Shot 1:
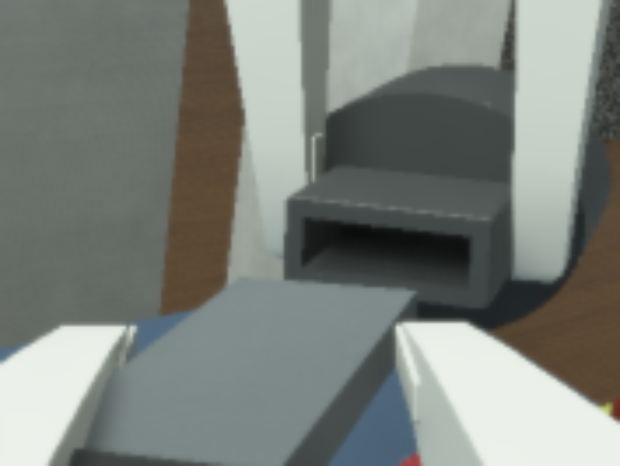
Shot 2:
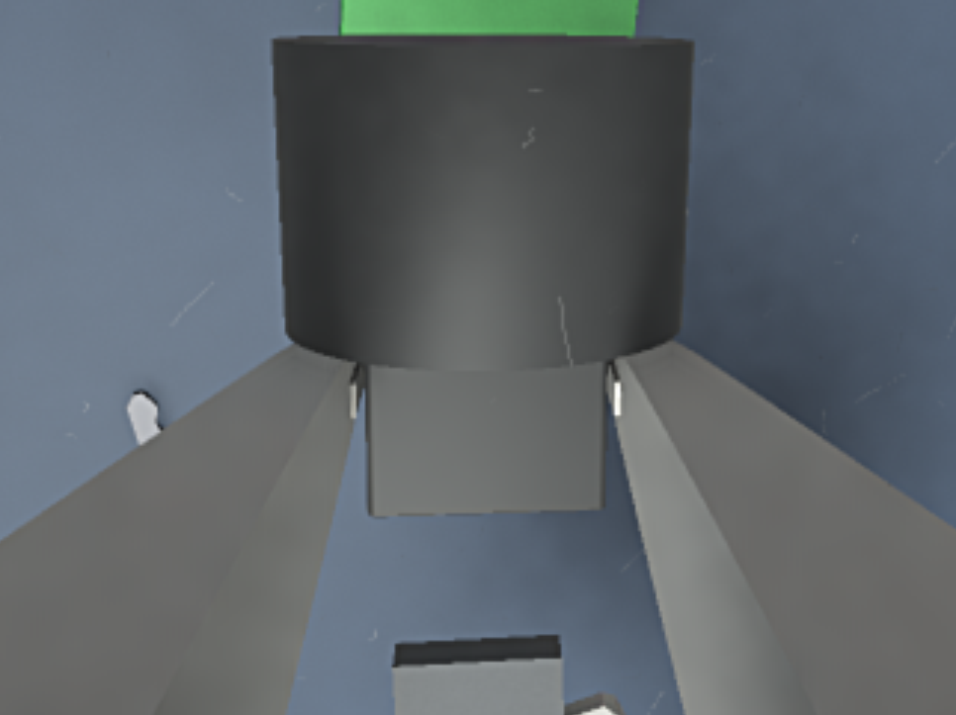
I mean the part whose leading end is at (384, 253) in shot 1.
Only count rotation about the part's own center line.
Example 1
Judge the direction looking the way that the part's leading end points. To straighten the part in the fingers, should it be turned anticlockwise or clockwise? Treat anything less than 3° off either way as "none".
none
